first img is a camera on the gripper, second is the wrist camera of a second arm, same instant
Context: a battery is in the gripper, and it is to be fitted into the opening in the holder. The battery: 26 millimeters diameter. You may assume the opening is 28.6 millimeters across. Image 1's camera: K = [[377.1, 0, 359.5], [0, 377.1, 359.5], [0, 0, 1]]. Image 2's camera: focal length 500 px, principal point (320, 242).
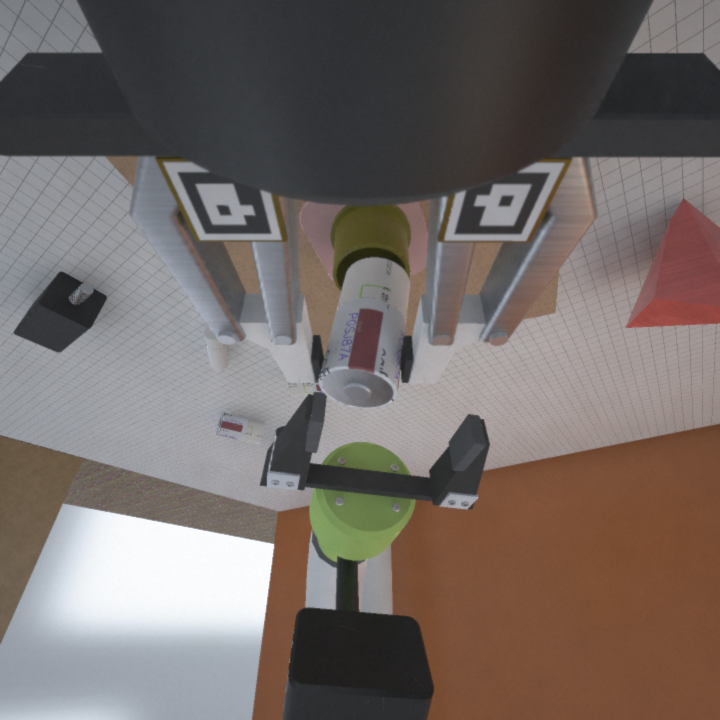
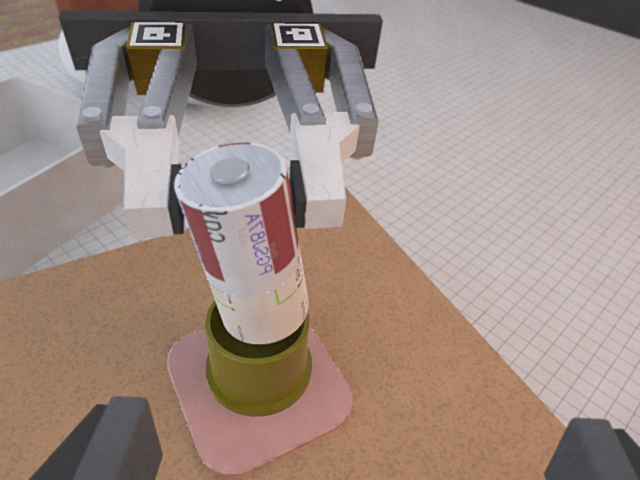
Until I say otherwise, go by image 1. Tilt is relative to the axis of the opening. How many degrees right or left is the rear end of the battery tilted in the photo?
8° left.
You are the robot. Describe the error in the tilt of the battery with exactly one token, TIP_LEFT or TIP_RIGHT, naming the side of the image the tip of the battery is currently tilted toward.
TIP_RIGHT
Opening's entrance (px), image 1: (371, 276)
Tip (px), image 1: (377, 282)
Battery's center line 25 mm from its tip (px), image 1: (368, 330)
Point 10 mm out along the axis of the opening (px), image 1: (371, 293)
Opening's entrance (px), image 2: (257, 318)
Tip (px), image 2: (265, 308)
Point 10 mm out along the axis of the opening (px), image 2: (257, 296)
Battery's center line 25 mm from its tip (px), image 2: (250, 249)
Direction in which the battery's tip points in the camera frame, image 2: [0.08, 0.71, 0.70]
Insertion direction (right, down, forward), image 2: [-0.06, 0.73, 0.68]
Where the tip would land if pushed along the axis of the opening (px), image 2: (265, 317)
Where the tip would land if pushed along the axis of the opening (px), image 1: (377, 275)
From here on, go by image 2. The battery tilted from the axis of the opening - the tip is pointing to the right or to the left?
Right
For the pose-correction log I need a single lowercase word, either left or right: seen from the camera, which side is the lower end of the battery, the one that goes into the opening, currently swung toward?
right
